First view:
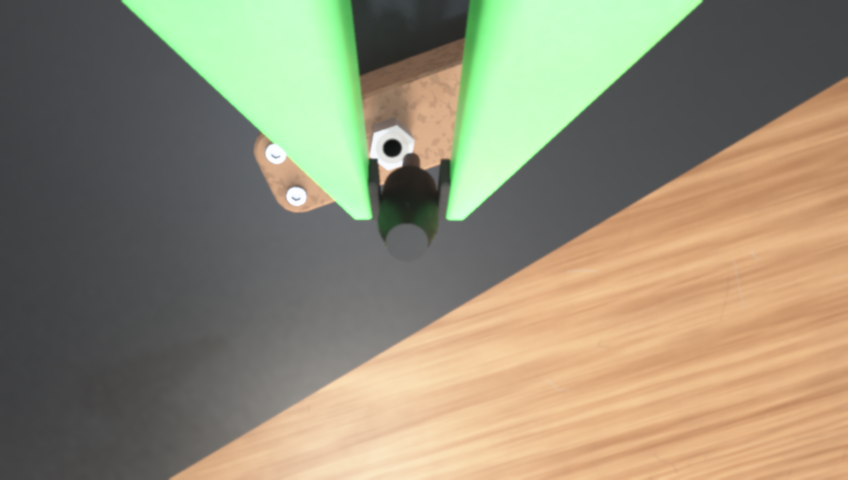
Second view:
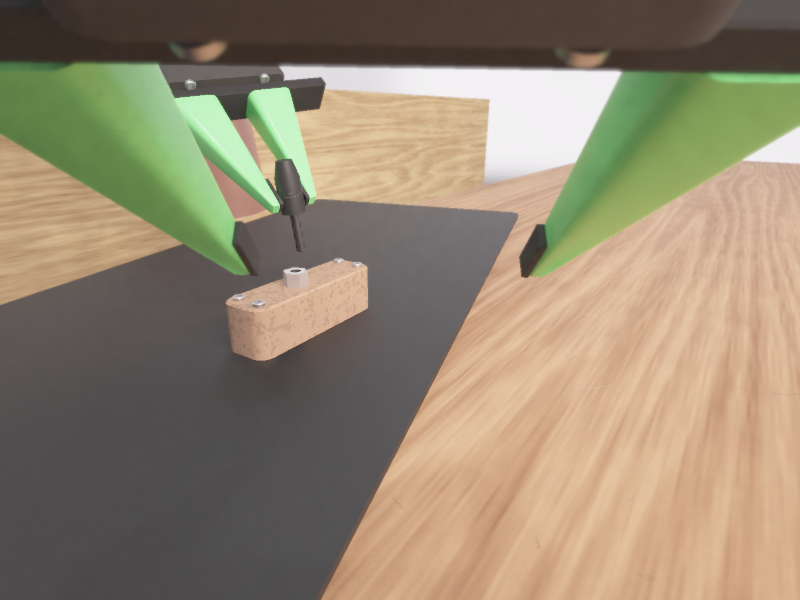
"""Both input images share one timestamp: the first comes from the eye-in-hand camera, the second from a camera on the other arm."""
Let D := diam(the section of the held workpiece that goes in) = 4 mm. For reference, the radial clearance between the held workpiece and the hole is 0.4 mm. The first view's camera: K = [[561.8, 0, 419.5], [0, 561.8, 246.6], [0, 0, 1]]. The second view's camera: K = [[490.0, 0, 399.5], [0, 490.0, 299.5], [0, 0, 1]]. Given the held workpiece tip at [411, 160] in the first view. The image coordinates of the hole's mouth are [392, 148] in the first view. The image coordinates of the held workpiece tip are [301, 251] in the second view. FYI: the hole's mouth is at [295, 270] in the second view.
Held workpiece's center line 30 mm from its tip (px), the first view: [408, 217]
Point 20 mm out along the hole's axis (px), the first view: [400, 179]
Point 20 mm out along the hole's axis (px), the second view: [292, 226]
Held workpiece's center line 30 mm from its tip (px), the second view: [288, 183]
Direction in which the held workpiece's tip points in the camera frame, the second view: [0.10, 0.90, 0.43]
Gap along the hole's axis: 0.83 cm
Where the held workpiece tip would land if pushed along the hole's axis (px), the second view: [302, 269]
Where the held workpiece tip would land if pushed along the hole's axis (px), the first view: [407, 148]
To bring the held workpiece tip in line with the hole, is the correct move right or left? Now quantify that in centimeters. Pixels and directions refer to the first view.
Left, 0.34 cm
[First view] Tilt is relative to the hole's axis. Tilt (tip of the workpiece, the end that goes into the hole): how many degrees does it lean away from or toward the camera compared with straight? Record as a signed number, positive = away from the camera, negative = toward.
3°
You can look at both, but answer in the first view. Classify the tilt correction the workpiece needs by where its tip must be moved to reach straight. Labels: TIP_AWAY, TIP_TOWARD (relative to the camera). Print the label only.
TIP_TOWARD
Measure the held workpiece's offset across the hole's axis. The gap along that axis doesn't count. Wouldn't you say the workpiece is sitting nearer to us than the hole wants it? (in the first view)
No
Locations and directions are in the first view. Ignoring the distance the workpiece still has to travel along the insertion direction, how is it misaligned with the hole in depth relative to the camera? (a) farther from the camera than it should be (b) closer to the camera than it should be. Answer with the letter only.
a
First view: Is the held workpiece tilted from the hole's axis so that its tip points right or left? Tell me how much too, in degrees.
Right, 7 degrees
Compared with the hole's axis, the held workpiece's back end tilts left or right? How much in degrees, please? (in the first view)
Left, 7 degrees
